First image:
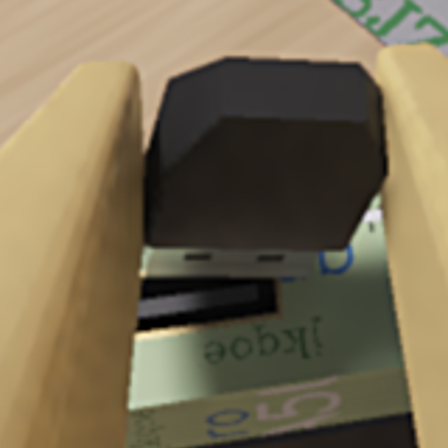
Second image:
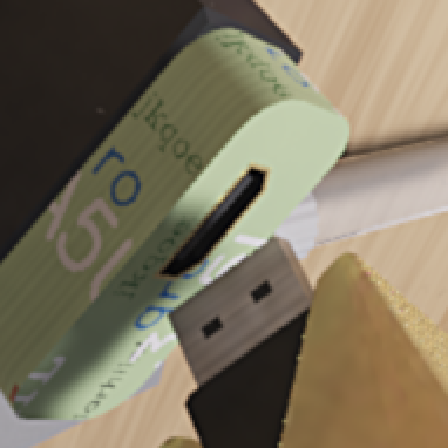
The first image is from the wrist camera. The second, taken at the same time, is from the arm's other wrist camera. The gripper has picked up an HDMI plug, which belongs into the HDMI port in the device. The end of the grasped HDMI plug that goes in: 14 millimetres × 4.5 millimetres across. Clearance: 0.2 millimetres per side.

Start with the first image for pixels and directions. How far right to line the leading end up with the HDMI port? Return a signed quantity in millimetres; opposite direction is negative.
-3.1
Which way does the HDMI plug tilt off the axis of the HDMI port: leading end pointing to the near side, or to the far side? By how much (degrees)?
3° to the far side
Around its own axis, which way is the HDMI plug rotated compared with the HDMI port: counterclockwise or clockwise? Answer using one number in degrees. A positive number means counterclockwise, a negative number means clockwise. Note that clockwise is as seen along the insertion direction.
-5
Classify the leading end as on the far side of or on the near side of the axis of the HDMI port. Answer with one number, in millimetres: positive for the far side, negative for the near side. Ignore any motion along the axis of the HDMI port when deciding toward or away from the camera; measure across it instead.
1.8
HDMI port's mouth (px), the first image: (192, 297)
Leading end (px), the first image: (225, 251)
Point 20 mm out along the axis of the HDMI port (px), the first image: (180, 191)
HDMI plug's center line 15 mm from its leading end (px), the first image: (257, 176)
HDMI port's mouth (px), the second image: (218, 223)
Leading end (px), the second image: (231, 277)
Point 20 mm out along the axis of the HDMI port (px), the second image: (336, 370)
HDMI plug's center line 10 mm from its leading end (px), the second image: (271, 363)
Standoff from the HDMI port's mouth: 4.2 mm
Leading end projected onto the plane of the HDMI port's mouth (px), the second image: (208, 248)
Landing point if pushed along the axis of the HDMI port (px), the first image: (226, 272)
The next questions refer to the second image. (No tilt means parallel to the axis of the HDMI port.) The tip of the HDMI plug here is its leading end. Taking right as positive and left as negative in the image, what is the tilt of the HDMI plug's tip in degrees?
12°
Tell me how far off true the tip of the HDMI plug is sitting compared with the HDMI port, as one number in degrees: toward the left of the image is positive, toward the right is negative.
-12°
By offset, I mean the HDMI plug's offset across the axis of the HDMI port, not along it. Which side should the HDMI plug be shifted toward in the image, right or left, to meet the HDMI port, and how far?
Right, 2.3 mm
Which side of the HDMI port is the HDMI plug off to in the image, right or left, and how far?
Left, 2.3 mm
